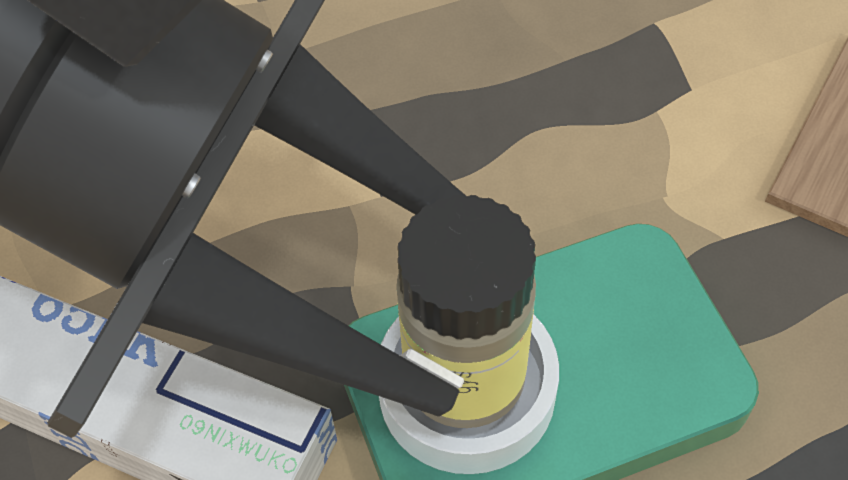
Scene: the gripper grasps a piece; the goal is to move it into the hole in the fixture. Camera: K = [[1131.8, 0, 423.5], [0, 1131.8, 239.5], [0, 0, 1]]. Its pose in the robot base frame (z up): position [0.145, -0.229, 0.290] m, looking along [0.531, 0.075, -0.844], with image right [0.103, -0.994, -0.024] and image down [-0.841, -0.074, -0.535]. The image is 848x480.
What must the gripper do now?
It's lined up and straight, so guide it straight in.

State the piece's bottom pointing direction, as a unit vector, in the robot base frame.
[0.00, 0.00, -1.00]

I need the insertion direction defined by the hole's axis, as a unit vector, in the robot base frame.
[0.00, 0.00, -1.00]

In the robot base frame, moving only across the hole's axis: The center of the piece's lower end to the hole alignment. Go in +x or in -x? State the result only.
+x

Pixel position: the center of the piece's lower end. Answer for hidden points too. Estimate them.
(464, 375)

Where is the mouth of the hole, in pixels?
(467, 367)

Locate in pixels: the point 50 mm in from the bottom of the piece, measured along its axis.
(466, 275)

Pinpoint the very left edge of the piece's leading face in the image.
(412, 373)

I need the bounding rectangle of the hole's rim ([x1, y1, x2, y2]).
[391, 300, 543, 438]

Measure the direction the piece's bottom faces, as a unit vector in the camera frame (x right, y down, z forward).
[0.02, 0.54, 0.84]

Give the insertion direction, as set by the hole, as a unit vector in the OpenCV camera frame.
[0.02, 0.54, 0.84]

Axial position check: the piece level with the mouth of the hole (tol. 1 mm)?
Yes

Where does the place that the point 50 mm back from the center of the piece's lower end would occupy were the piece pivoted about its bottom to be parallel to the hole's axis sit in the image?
(466, 275)

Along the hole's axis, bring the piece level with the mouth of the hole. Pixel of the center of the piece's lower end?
(464, 375)

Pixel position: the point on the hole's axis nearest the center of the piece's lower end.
(467, 366)

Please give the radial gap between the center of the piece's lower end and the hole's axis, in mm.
2.4 mm
